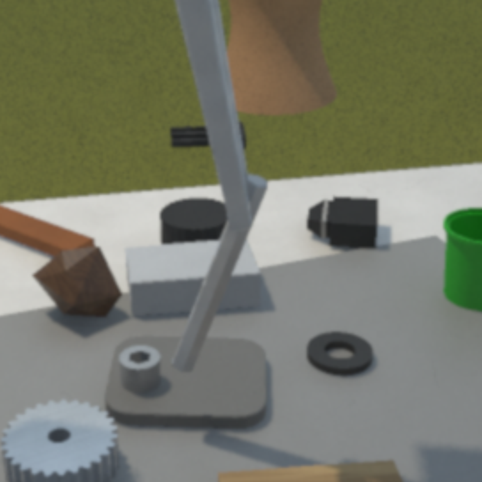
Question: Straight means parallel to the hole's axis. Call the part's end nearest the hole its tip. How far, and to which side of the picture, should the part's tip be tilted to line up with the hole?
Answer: 19° to the right
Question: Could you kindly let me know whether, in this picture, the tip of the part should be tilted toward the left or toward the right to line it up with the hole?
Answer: The tip should be tilted toward the right.
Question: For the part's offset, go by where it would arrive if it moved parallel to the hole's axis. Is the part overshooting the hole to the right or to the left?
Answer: right
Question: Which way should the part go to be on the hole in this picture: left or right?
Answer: left
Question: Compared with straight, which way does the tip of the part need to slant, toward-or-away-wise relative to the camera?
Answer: Toward the camera
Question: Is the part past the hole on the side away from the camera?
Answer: No
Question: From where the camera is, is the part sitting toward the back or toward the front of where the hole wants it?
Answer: front
